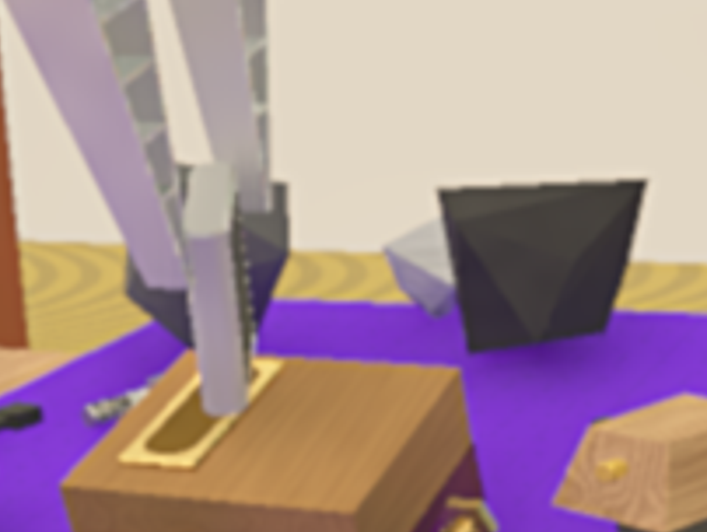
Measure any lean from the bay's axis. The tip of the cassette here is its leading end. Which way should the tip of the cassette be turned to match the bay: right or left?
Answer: Right
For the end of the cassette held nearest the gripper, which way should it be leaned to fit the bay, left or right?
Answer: left
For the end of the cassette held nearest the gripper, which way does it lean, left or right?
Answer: right
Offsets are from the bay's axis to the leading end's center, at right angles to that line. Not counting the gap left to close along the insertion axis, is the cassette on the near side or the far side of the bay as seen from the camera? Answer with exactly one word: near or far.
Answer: near
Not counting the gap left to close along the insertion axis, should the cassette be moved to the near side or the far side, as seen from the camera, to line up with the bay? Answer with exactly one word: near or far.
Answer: far
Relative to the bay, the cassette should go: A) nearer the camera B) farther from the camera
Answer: B
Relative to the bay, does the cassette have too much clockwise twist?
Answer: No.
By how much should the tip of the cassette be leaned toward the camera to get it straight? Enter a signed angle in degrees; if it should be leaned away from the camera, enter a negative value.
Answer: 3°
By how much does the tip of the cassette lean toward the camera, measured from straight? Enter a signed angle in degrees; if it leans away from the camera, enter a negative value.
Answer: -3°
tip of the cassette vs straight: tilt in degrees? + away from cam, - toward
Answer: +3°
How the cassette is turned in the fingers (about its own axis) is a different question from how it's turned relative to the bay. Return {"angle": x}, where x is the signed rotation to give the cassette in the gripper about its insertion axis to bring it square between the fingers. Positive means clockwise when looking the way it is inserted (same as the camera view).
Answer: {"angle": 23}
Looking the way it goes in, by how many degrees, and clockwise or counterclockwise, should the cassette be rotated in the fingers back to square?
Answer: It should be rotated 23° clockwise back to square.
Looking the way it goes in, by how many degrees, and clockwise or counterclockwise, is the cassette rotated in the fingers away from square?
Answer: It's rotated 23° counterclockwise away from square.
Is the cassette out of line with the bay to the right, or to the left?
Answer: right
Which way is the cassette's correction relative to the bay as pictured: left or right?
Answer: Left
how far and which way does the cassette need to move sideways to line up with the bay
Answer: 9.5 mm left
